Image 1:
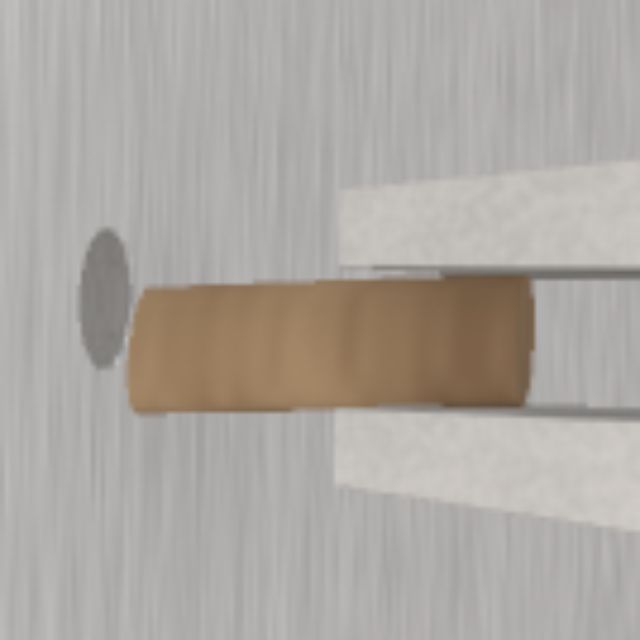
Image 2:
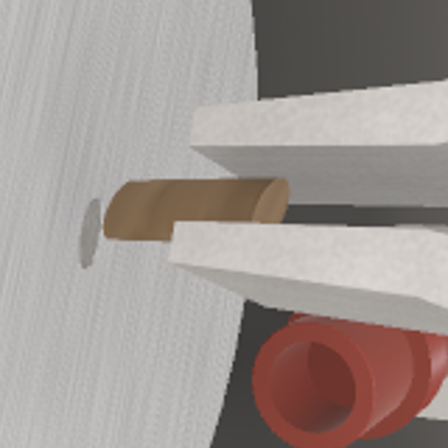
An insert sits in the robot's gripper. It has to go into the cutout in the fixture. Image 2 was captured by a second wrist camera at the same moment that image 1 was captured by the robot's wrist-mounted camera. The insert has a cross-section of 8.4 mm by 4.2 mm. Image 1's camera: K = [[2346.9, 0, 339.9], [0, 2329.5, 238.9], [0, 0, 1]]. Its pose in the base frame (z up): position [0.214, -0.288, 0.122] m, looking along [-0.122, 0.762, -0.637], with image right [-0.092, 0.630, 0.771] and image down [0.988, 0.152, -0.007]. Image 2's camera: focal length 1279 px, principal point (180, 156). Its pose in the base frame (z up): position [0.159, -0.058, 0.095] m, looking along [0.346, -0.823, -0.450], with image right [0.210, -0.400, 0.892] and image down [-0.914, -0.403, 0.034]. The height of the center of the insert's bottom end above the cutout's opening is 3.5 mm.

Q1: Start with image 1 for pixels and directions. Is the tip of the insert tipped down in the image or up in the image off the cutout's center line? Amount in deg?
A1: 3 deg down
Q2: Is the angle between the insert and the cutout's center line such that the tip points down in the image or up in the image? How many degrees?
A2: 3 deg down
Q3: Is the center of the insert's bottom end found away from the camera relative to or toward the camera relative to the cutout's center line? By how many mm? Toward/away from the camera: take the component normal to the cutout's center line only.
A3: 0.2 mm toward
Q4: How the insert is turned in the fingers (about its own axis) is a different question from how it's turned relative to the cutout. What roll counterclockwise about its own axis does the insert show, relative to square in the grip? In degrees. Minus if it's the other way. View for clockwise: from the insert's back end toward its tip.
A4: -21
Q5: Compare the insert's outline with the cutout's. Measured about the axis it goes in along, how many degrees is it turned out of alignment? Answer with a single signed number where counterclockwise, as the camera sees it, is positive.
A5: -20 degrees
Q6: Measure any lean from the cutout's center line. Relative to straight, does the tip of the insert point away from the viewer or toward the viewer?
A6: toward
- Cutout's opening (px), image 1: (107, 298)
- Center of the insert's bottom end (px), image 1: (142, 350)
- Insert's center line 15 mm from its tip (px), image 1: (372, 343)
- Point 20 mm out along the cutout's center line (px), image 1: (352, 301)
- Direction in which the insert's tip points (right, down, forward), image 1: [-0.95, 0.04, 0.32]
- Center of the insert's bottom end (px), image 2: (122, 209)
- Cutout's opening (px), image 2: (91, 233)
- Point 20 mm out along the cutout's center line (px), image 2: (243, 243)
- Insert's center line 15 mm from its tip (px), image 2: (208, 210)
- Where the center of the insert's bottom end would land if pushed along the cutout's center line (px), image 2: (97, 208)
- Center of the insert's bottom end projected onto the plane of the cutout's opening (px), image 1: (103, 348)
